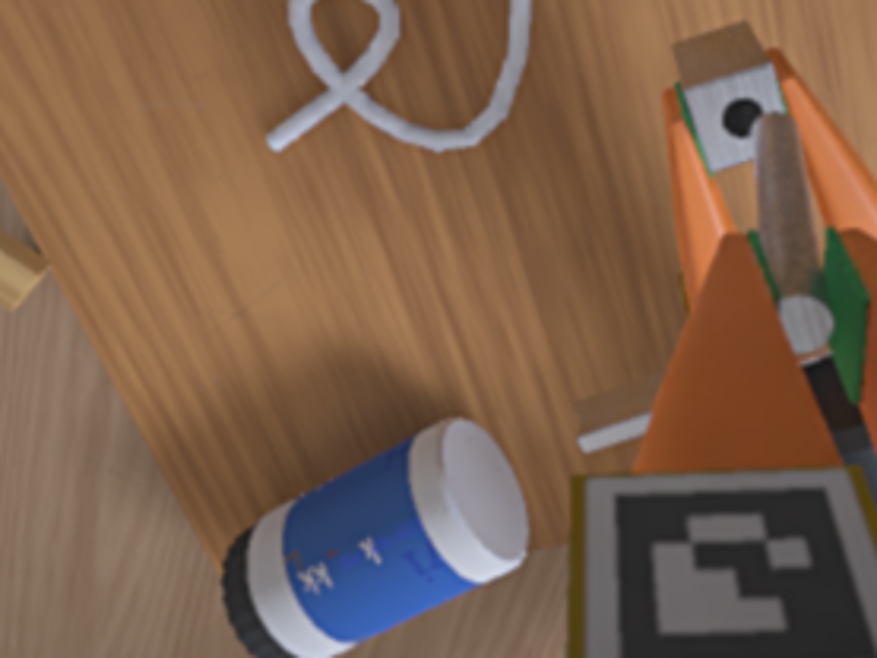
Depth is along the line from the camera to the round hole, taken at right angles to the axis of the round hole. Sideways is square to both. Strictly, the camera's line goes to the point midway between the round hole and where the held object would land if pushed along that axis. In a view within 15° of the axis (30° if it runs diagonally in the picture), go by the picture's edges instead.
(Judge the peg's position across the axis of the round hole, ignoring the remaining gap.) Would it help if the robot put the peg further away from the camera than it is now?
Yes

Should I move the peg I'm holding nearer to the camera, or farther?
I should move it farther.

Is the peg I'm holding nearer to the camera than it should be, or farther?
It's nearer than it should be.

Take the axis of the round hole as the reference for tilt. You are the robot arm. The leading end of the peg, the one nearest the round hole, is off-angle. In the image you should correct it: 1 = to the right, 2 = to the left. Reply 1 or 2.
2

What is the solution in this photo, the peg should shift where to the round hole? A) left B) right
A
